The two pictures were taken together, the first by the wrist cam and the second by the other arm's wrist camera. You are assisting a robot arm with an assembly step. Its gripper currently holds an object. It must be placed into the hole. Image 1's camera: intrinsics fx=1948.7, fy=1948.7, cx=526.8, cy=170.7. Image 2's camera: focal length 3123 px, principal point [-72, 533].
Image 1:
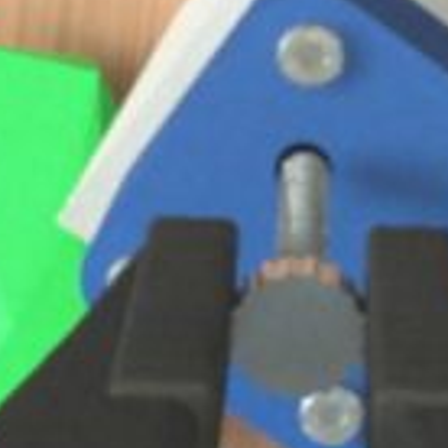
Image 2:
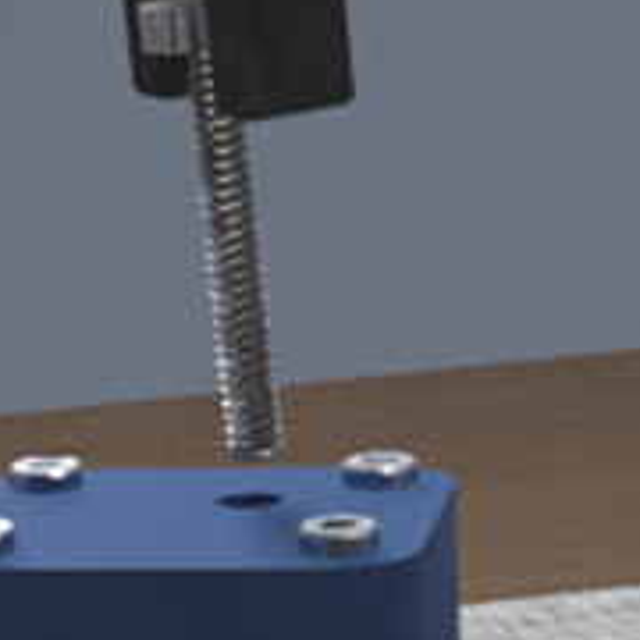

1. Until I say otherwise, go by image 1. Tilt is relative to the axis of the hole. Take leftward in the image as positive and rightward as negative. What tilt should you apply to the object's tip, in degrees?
-2°

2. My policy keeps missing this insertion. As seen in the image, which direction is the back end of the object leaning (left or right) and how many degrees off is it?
Right, 2 degrees

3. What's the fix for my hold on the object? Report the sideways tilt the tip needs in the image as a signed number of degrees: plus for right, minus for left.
2°

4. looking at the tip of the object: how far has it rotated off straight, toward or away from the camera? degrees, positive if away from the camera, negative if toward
-4°

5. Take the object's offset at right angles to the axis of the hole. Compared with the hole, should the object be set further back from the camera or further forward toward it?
Further back

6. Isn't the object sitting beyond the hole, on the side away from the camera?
No
